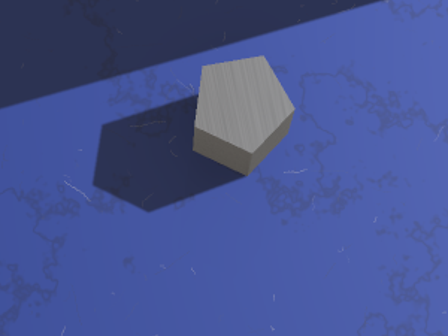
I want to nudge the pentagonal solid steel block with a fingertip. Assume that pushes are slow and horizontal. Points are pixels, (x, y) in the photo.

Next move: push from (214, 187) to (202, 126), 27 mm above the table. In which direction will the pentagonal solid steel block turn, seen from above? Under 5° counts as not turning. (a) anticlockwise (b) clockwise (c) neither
b
